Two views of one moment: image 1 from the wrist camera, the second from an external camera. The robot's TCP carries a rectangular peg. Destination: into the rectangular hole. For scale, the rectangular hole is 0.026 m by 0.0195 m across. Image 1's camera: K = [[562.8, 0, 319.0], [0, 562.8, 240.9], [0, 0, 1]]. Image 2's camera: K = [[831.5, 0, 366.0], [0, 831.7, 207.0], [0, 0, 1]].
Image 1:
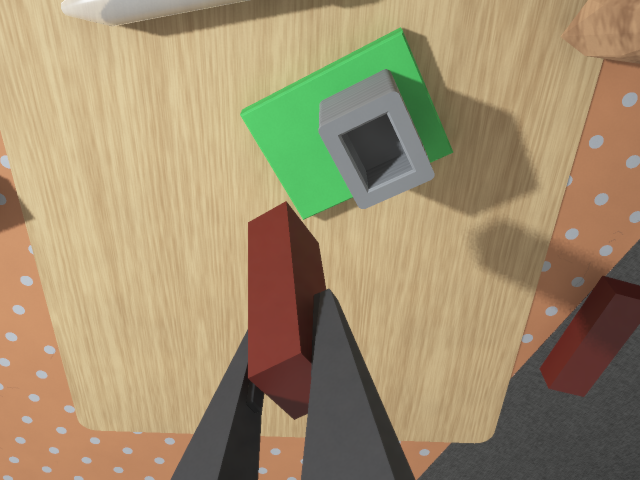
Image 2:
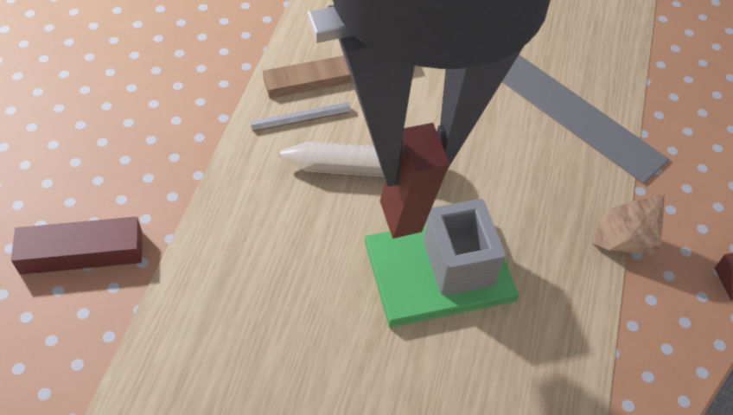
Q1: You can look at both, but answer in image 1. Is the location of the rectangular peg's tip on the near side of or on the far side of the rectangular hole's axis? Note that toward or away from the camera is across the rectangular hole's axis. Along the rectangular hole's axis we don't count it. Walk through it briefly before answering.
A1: Image 1: tip at (284, 232), rectangular hole at (377, 153)
Image 2: tip at (400, 216), rectangular hole at (466, 231)
Let g be the gap along the axis, d the offset away from image 1's camera, and s the offset to the right in image 1
s ≈ -36.3 mm
In image 1 it looks 20.8 mm out along the axis: 0.39 g + 0.9 d + 0.19 s = 20.8
In image 2 it looks -0.3 mm out along the axis: 0.56 g - 0.83 d + 0.05 s = -0.3
Solving: g = 29.4 mm, d = 18.0 mm
Final answer: Far side

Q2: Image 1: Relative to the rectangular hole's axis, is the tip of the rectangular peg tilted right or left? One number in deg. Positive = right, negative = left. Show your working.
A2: Tip at (284, 232)
50 mm back along its center line: (292, 331)
If it were straight, that would be at (273, 319)
The difference has a component of 17.9 px right
At about 3.38 px/mm, that's 17.9 / 3.38 = 5.3 mm
Its tail end leans asin(5.3 / 50) = 6° that way, so its tip points left
Final answer: -6

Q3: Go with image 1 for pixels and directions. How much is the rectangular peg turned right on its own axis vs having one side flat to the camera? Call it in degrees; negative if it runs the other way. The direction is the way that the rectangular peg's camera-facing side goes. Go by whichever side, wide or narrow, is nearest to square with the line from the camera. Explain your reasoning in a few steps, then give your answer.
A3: Across its tip, its midline runs from (265, 242) to (303, 222)
Square to the camera, that would run from (262, 234) to (306, 231)
So it's rolled about 29° left
Final answer: -29

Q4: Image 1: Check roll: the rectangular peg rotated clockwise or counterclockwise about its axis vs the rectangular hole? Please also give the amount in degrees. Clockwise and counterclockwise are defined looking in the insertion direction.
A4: Counterclockwise, 4°

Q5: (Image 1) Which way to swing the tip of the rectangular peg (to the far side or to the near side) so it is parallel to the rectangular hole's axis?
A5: Far side

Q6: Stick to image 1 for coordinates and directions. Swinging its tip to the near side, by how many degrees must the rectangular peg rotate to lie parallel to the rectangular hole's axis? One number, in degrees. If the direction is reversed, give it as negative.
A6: -6
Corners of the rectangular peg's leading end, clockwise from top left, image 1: (248, 222), (286, 200), (318, 243), (282, 262)
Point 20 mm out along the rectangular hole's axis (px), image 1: (382, 174)
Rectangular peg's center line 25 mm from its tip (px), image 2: (408, 194)
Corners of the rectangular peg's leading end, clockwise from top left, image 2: (379, 200), (408, 194), (421, 232), (392, 239)
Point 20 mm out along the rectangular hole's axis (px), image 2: (471, 211)
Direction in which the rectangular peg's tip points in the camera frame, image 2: [-0.12, 0.45, 0.88]
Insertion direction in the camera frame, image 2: [-0.03, 0.57, 0.82]
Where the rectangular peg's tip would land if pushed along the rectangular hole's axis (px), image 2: (397, 246)
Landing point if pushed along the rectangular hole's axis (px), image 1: (288, 196)
